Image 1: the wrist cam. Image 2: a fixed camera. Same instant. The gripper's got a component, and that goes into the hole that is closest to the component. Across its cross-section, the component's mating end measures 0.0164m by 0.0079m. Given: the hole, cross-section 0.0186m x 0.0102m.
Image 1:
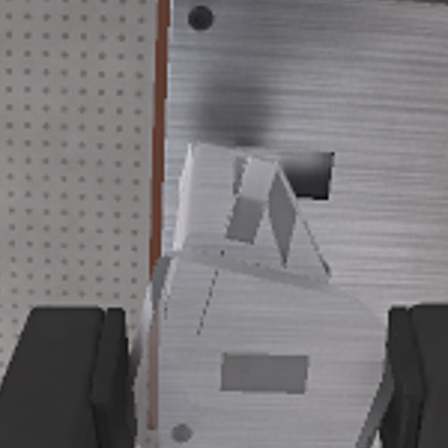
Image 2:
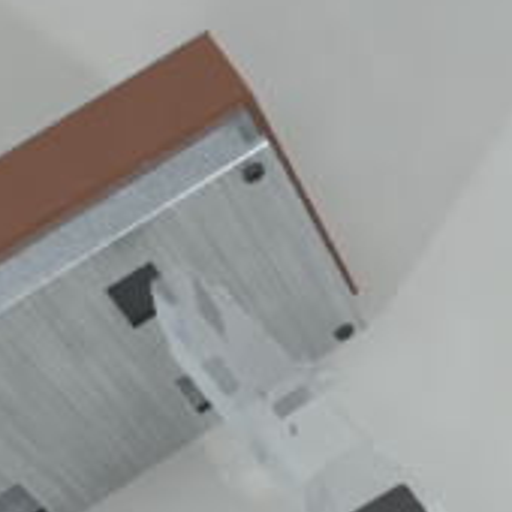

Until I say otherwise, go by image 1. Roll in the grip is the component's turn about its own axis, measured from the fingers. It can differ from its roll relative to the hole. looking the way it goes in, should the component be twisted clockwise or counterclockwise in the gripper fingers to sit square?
counterclockwise
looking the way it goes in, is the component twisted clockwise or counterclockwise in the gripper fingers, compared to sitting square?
clockwise
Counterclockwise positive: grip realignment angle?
+17°
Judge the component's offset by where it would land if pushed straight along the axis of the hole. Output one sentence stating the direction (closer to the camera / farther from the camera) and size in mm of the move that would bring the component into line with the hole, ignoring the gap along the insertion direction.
Move it 6 mm farther from the camera.
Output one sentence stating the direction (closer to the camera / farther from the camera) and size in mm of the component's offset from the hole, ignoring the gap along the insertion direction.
The component is 6 mm closer to the camera.
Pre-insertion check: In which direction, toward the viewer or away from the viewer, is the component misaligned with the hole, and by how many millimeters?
Toward the viewer, 6 mm
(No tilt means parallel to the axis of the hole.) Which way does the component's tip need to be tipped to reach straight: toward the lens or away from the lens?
Toward the lens, by 6°.
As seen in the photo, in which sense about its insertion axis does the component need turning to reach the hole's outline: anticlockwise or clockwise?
anticlockwise
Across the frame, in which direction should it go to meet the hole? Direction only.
right
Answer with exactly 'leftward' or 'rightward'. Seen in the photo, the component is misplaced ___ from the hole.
leftward
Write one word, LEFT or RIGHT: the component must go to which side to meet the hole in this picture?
RIGHT
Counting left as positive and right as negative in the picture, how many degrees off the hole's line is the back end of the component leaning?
-3°
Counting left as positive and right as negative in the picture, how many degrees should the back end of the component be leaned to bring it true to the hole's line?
3°
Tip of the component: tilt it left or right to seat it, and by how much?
Right by 3°
